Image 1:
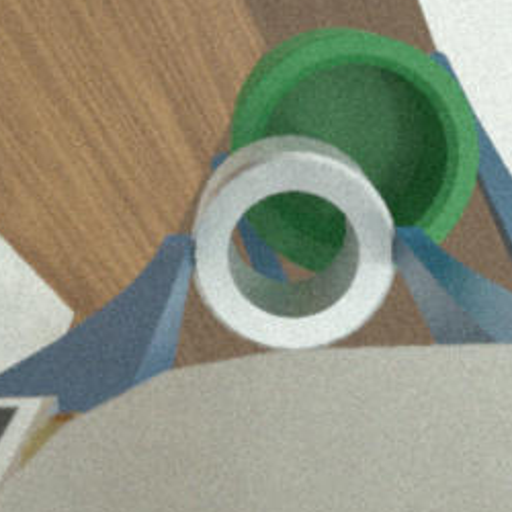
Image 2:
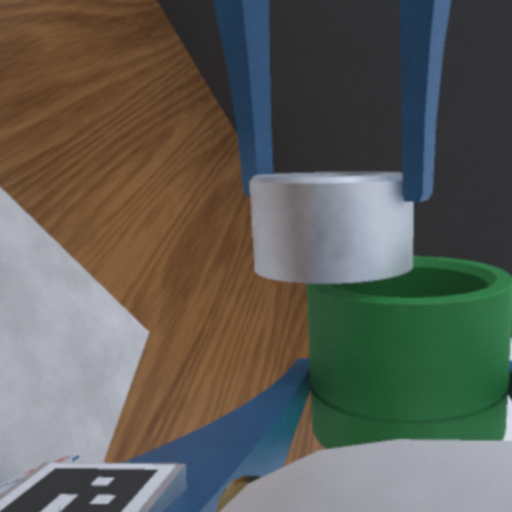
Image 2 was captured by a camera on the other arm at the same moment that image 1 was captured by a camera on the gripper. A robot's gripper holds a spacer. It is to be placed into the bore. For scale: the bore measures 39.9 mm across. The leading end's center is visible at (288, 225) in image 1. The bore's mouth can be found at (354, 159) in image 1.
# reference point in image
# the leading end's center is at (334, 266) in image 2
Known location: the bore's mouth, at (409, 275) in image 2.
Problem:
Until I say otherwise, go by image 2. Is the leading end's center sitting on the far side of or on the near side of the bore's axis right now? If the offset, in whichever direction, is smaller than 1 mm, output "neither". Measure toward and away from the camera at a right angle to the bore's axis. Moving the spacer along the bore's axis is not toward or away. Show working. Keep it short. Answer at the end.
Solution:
Image 2: leading end at (334, 266), bore at (409, 275)
Image 1: leading end at (288, 225), bore at (354, 159)
Let g be the gap along the axis, d the offset away from image 2's camera, and s the offset to the right in image 2
s ≈ -18.5 mm
In image 2 it looks 2.0 mm out along the axis: 0.98 g + 0.22 d + 0.01 s = 2.0
In image 1 it looks 3.3 mm out along the axis: 0.23 g - 0.96 d + 0.16 s = 3.3
Solving: g = 3.5 mm, d = -5.7 mm
So: Near side

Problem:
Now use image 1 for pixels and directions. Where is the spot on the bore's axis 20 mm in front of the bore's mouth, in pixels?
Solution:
(368, 179)

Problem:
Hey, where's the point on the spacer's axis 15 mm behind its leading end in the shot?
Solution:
(291, 245)

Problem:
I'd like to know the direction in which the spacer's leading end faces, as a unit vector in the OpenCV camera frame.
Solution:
[0.02, -0.17, 0.98]

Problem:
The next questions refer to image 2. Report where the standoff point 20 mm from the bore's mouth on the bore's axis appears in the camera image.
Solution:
(409, 195)

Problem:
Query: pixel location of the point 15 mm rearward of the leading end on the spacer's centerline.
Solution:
(332, 204)

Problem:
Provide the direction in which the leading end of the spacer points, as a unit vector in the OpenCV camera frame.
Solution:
[0.01, 0.97, 0.23]

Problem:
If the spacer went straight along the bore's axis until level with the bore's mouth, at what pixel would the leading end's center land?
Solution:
(335, 281)

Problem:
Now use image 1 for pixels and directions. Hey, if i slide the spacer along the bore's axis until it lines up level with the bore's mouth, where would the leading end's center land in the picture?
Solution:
(287, 221)

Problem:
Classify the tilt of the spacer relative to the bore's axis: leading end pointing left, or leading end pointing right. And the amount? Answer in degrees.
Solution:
1° right

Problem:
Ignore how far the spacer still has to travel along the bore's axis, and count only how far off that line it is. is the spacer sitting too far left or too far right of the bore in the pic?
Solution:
too far left

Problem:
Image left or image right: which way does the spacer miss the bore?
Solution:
Image left
